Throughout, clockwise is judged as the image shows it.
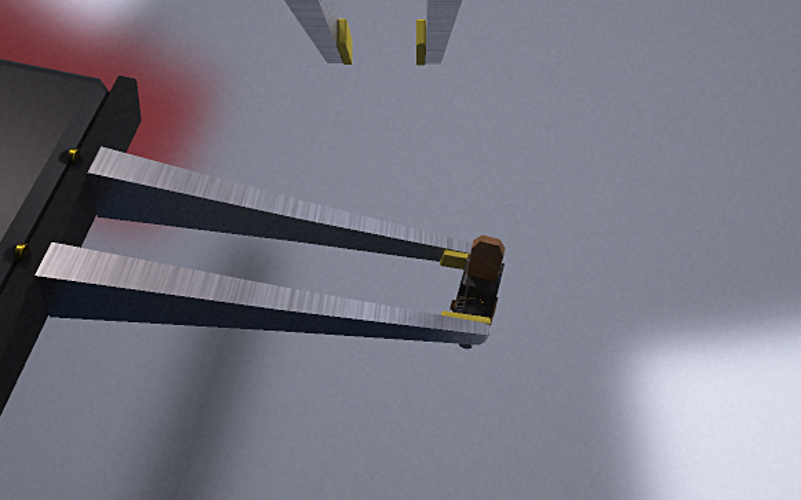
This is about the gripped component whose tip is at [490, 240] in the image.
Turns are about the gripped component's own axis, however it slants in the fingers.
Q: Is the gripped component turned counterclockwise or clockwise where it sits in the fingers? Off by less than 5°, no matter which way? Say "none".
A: Clockwise
